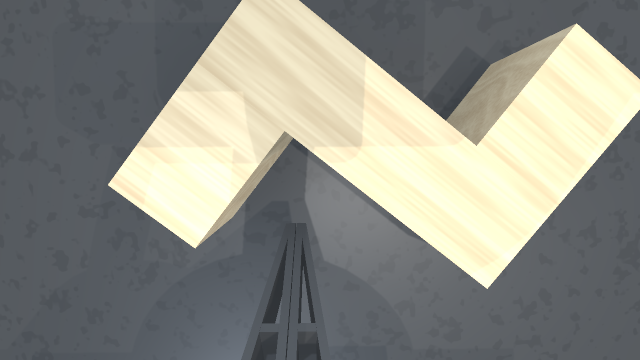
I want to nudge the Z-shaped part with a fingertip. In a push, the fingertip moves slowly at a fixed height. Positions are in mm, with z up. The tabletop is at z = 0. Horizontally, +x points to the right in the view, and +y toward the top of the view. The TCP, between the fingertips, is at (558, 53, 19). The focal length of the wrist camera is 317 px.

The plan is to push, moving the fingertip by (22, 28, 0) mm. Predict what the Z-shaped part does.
It slides along with almost no turn.

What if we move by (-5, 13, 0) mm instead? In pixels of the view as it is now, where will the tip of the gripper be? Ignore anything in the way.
(278, 188)

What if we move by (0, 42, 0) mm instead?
(295, 79)
